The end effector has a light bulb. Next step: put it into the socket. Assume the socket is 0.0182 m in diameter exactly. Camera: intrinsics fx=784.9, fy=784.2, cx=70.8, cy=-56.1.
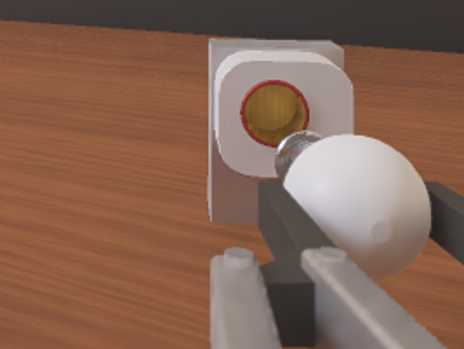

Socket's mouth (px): [275, 114]
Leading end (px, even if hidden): [305, 160]
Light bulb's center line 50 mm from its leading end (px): [379, 229]
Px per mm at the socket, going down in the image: 3.2
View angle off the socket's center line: 14°
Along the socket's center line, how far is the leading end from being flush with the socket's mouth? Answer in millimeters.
Unclear from nearly end-on: roughly 22 to 48 mm. A side view would help.
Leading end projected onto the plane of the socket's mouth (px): [286, 129]
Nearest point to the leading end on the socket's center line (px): [291, 142]
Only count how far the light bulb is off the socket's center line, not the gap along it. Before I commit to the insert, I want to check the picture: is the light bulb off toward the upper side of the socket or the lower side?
It's off toward the lower side in the picture.
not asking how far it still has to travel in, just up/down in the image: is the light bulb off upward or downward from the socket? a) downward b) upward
a
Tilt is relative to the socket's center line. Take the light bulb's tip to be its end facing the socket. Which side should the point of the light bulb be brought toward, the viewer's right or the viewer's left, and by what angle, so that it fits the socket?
The viewer's right, 7°
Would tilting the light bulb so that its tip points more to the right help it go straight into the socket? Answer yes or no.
yes
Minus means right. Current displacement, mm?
-3 mm
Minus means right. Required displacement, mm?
3 mm
